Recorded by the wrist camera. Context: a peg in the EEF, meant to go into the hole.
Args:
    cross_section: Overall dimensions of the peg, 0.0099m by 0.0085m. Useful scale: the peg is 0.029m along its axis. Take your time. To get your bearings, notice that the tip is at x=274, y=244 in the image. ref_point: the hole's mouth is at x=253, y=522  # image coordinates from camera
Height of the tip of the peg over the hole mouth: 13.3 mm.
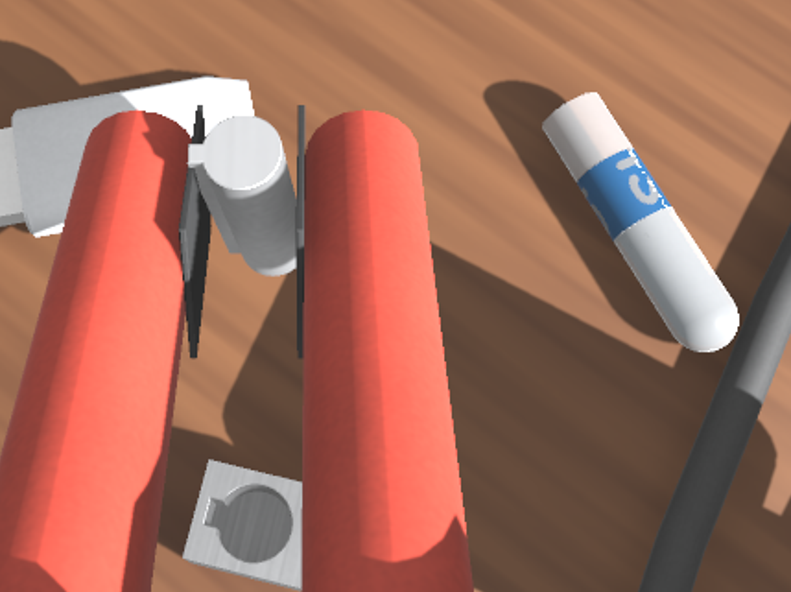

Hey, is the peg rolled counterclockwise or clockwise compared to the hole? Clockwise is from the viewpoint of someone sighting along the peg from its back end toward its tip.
Counterclockwise
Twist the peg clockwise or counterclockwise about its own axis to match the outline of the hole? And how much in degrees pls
14° clockwise
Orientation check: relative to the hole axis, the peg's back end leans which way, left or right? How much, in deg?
5° left
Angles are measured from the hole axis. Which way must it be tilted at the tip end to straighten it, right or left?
left
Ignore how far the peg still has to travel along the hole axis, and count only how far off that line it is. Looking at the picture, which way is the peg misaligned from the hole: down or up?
Up
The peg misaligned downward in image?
No
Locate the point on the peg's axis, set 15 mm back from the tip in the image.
x=258, y=201
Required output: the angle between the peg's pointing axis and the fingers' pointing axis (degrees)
59
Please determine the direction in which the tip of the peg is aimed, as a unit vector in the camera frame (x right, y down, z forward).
[0.09, 0.35, 0.93]
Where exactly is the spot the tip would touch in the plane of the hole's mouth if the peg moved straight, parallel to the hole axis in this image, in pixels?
x=277, y=274
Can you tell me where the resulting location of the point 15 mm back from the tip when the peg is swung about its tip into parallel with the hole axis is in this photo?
x=269, y=203
